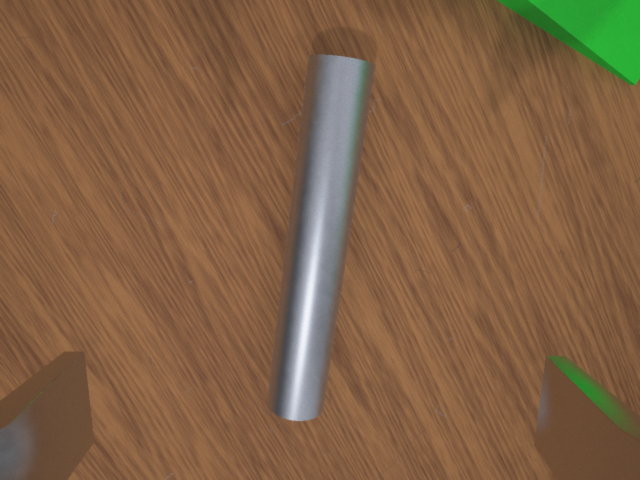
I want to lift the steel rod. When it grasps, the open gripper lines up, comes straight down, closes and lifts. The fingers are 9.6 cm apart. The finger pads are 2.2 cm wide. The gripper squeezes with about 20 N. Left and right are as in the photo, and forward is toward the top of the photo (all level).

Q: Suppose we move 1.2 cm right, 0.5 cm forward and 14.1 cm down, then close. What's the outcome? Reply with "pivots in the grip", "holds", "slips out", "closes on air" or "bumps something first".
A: holds
